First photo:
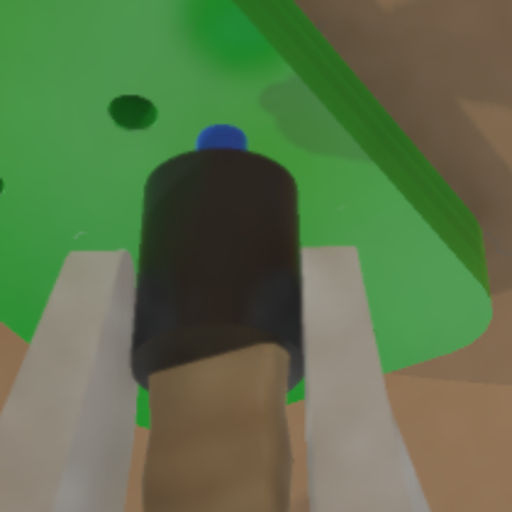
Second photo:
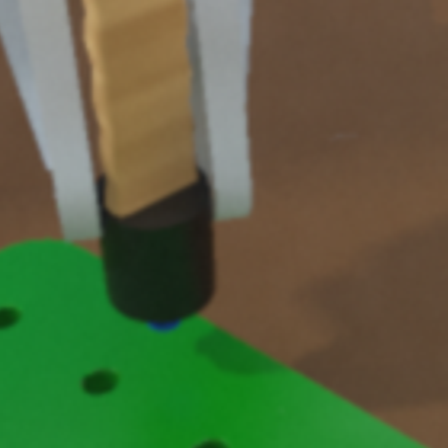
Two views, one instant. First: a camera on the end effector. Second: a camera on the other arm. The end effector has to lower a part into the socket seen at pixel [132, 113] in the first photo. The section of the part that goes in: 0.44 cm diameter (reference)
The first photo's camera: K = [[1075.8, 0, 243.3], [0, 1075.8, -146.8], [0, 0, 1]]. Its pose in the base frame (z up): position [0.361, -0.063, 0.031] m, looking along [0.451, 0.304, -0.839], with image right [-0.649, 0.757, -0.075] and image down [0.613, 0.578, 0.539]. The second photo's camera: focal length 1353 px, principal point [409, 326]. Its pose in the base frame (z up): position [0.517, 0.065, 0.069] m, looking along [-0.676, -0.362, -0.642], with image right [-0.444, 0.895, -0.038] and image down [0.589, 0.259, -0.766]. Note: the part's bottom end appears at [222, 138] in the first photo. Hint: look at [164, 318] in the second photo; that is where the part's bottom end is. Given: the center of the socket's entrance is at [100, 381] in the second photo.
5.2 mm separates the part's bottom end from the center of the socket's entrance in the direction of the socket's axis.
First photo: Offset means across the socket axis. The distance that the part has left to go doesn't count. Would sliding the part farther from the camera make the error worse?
No
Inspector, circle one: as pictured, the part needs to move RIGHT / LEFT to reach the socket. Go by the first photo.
Left
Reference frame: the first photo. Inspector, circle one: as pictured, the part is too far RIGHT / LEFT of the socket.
Right
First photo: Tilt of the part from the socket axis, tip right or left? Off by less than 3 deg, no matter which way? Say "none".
Left
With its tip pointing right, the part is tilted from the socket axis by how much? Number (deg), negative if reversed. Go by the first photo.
-5
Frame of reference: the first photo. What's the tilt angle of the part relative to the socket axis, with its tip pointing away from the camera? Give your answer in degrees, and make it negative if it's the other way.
-6
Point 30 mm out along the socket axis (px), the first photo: [63, 431]
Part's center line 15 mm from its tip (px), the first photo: [219, 303]
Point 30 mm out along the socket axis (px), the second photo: [48, 171]
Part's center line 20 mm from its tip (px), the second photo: [152, 190]
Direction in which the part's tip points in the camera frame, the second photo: [-0.06, 0.70, 0.71]
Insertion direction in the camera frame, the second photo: [0.04, 0.77, 0.64]
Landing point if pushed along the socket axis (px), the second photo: [171, 351]
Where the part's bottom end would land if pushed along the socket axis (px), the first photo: [227, 95]
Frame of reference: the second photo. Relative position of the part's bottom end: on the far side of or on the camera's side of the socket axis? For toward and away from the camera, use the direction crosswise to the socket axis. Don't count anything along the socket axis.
Far side
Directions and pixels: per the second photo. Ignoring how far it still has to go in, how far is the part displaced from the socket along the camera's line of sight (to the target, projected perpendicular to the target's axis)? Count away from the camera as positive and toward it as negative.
+2.6 mm
